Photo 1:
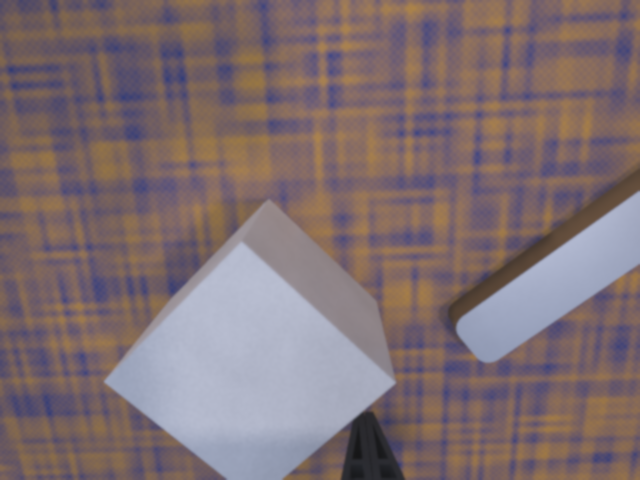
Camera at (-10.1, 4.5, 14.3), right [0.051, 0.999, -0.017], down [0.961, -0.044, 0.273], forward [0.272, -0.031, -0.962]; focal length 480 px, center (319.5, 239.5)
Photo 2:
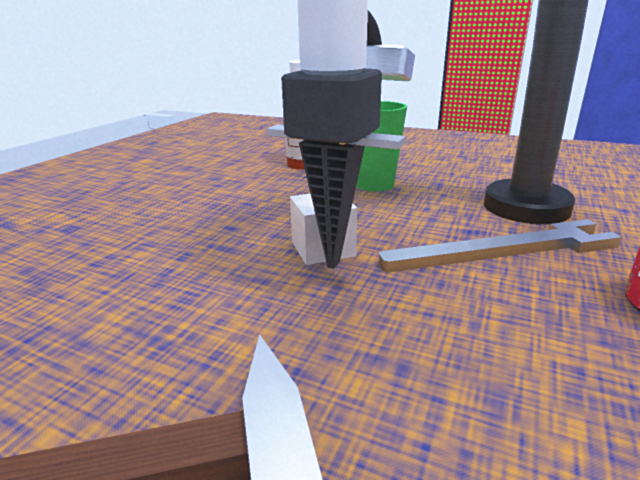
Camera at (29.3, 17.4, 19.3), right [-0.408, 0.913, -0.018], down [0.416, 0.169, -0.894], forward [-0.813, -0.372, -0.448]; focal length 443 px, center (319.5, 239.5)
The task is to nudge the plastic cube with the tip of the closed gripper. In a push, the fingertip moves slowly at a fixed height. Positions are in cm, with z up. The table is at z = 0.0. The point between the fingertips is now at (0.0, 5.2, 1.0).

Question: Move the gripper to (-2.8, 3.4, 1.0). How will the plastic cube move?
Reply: It slides along with almost no turn.
